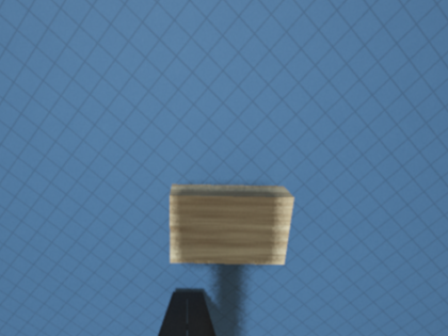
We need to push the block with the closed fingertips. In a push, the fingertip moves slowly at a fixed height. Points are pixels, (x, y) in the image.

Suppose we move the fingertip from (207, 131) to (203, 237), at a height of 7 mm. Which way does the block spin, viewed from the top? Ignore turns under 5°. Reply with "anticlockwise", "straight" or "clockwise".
anticlockwise
